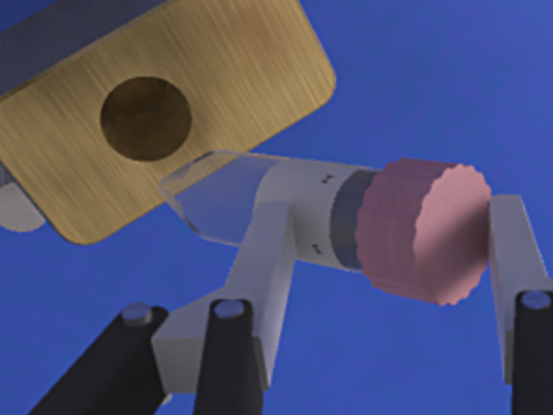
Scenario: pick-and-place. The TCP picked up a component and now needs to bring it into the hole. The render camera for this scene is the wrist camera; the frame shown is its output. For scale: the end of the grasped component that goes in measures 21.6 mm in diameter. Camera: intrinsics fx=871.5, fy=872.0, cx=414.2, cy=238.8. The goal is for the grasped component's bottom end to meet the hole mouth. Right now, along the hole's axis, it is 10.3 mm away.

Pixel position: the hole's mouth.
x=146, y=119
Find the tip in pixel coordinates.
x=167, y=186
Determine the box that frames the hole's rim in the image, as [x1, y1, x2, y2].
[100, 76, 191, 161]
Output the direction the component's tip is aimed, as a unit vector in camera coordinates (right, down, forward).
[-0.79, -0.14, 0.59]
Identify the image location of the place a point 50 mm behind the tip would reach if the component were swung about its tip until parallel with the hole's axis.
x=208, y=277
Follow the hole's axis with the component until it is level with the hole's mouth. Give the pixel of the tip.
x=160, y=172
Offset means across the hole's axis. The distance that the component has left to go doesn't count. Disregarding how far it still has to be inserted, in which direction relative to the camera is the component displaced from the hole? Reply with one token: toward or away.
away
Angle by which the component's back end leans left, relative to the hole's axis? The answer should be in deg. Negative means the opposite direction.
-30.6
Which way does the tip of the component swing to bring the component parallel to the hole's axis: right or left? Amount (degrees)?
Right, 30.6°
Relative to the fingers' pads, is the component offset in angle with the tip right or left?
Left
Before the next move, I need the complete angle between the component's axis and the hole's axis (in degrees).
30.6°
